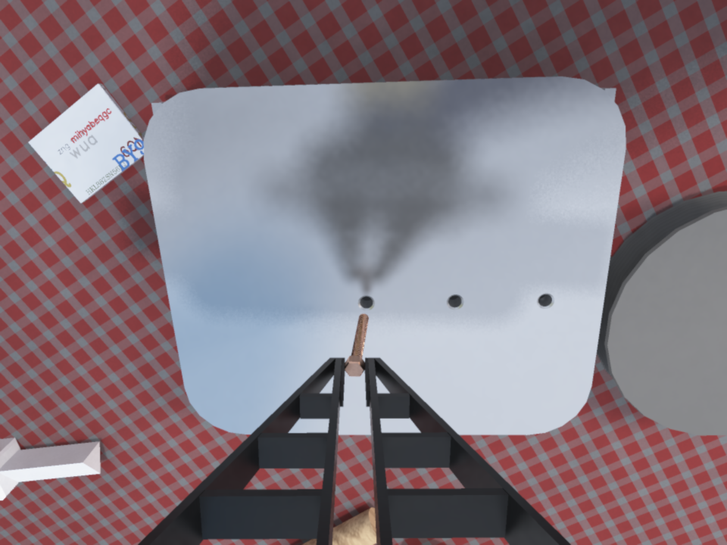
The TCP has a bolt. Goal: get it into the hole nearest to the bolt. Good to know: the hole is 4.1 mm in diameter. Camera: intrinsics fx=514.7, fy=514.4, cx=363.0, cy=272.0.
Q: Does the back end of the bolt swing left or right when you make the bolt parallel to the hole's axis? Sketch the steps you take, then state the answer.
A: Tip at [363, 317]
20 mm back along its center line: [355, 360]
If it were straight, that would be at [360, 351]
The difference has a component of 3.8 px left
At about 3.92 px/mm, that's 3.8 / 3.92 = 1.0 mm
Its back end leans asin(1.0 / 20) = 3° that way, so its tip points right
Answer: Right

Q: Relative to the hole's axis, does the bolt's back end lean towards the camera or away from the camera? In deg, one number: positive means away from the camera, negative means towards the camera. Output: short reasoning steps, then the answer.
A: If it were straight, the bolt would be seen about 26° from end-on
It's seen about 34° from end-on
Its back end leans 34 - 26 = 8° away from the camera, so its tip points towards the camera
Answer: 8

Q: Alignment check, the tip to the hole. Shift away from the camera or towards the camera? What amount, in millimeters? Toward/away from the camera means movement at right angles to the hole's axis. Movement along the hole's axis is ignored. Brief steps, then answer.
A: Tip at [363, 317], hole at [366, 303]
Gap along the axis ≈ 10.7 mm
Pushed straight in, it lands at [365, 302]
Its miss has a component of 0.5 px towards the camera
Scale that way ≈ 2.95 px/mm
Offset = 0.5 / 2.95 = 0.2 mm
Answer: 0.2 mm away

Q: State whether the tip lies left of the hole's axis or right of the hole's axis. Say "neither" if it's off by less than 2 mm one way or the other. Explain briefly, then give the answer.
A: Tip at [363, 317], hole at [366, 303]
Gap along the axis ≈ 10.7 mm
Pushed straight in, it lands at [365, 302]
Its miss has a component of 1.1 px left
Scale that way ≈ 3.23 px/mm
Offset = 1.1 / 3.23 = 0.3 mm
Answer: neither
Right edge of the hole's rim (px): [372, 303]
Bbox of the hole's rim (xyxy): [359, 297, 372, 309]
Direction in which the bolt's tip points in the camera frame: [0.10, -0.47, 0.88]
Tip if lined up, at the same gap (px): [364, 318]
